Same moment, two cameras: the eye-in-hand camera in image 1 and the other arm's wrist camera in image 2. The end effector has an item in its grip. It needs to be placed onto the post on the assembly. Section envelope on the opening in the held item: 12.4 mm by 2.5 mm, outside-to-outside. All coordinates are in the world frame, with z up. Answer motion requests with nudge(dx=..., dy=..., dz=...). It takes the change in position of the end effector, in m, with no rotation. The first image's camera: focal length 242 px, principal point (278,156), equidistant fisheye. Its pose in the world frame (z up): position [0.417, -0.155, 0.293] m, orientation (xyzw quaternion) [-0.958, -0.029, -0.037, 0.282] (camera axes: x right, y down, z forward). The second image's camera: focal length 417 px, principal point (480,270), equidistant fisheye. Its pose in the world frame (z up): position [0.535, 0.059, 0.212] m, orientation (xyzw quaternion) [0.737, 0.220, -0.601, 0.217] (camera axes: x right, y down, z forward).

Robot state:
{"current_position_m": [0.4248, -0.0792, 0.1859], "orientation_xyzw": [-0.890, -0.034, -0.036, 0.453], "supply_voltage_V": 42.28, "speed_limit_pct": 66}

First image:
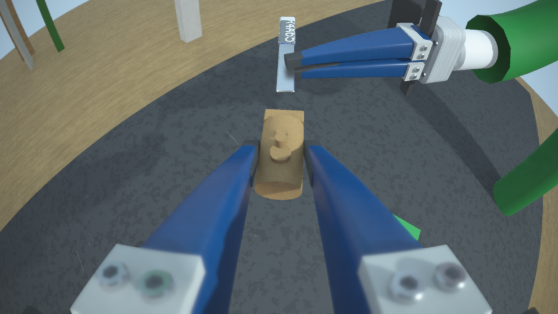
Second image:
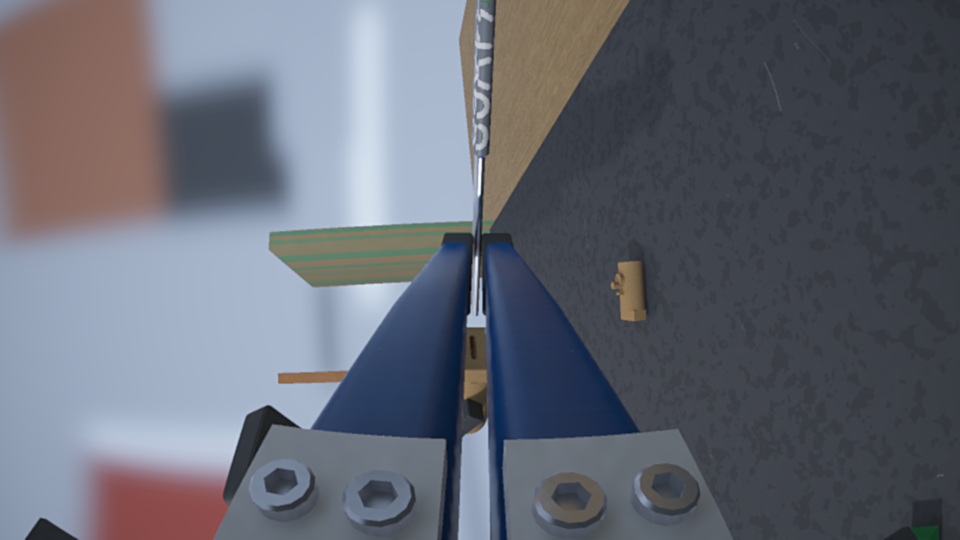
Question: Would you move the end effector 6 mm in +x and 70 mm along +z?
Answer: nudge(dx=0.0060, dy=0.0000, dz=0.0700)
